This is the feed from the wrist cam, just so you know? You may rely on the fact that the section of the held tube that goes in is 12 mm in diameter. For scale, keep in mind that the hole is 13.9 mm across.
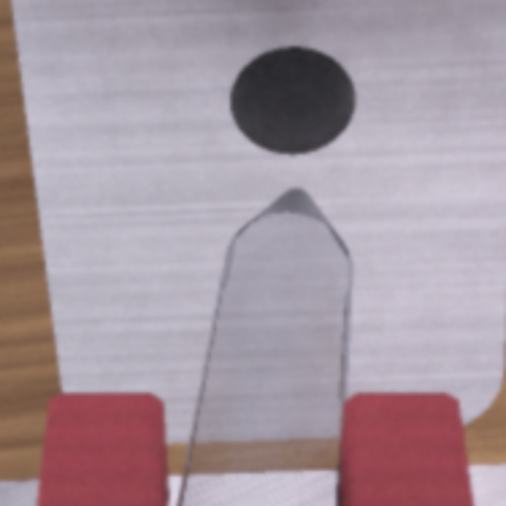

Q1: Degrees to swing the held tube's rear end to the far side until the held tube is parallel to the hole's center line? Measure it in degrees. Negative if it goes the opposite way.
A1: +1

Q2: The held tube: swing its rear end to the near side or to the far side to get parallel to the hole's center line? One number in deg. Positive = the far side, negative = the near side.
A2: +1

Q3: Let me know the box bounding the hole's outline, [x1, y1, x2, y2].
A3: [230, 46, 355, 154]

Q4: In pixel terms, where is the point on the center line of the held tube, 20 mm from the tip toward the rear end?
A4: (280, 333)

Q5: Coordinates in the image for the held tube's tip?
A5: (296, 200)

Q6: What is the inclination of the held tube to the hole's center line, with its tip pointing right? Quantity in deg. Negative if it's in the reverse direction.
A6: +6

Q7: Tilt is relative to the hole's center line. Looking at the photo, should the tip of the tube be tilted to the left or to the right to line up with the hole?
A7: To the left.

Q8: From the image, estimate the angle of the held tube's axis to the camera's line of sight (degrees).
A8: 35

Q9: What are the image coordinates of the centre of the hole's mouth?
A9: (292, 101)

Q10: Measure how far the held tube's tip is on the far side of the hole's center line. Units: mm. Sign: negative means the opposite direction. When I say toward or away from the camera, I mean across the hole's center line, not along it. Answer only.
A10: +2.4

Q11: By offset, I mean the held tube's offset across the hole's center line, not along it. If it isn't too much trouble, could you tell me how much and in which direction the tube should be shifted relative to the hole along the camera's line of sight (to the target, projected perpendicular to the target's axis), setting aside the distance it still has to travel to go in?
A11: 2.4 mm toward the camera

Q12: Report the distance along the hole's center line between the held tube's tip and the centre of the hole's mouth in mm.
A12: 14.8 mm

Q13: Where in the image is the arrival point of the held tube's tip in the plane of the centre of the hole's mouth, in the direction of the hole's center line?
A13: (291, 120)
